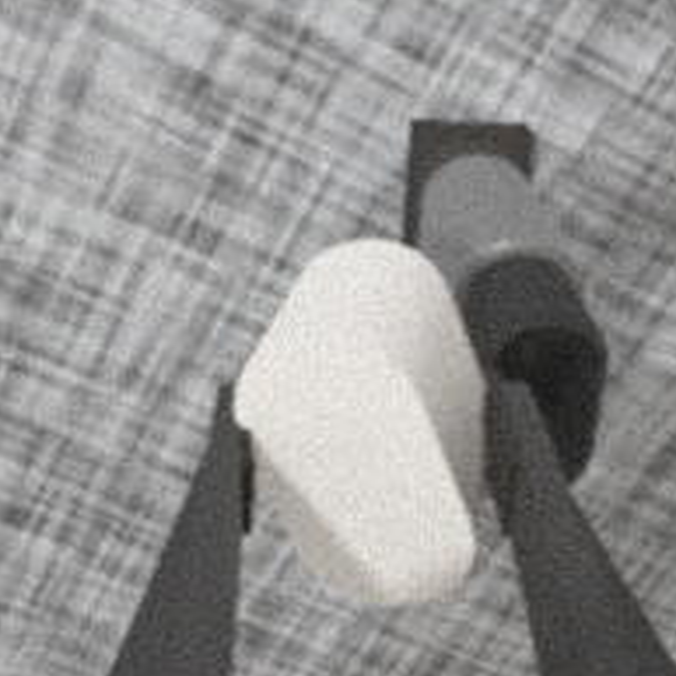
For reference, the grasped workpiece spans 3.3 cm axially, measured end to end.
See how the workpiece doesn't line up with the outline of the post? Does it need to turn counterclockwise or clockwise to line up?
clockwise
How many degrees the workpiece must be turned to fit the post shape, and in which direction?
25° clockwise
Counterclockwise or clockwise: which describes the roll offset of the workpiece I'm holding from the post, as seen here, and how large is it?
Counterclockwise, 25°.
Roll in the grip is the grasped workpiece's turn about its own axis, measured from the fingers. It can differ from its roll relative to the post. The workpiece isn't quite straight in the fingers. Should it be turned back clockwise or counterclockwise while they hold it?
It should be turned back clockwise, 23 degrees.
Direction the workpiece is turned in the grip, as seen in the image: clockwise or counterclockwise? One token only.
counterclockwise
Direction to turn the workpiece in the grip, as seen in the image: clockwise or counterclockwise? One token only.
clockwise
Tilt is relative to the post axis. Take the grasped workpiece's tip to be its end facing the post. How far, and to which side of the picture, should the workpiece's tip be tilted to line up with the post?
14° to the left
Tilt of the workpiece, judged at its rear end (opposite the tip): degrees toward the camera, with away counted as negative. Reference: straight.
5°
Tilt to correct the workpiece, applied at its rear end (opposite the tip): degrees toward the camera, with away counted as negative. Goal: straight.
-5°
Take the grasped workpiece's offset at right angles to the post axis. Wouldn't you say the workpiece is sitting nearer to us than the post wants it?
Yes
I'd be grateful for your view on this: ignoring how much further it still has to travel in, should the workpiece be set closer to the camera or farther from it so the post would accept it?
farther
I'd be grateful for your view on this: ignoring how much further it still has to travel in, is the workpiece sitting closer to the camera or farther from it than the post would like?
closer
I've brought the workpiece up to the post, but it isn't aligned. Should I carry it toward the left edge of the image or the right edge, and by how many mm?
The right edge, 22.6 mm
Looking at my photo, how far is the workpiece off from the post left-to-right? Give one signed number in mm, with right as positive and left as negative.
-22.6 mm
